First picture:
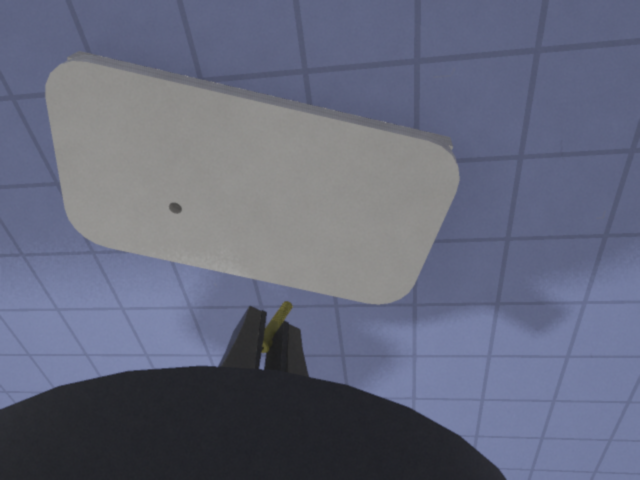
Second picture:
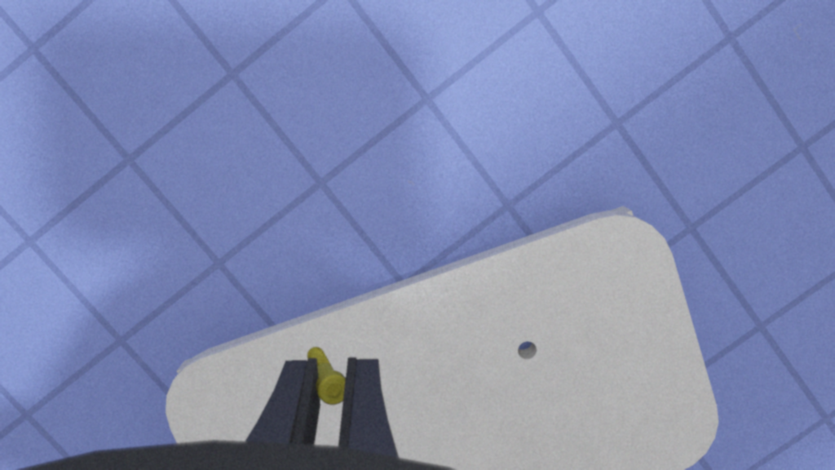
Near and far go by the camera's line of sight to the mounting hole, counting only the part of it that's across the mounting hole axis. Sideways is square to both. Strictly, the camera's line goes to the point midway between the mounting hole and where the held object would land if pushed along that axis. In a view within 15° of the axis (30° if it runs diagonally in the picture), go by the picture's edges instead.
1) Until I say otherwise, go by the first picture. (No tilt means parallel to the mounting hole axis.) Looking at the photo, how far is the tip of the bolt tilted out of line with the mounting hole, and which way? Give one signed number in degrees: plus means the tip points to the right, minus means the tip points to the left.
16.3°
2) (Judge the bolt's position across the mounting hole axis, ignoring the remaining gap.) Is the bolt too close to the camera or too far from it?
Too far
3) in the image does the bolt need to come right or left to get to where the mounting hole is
left
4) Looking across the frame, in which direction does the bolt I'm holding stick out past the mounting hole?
To the right.
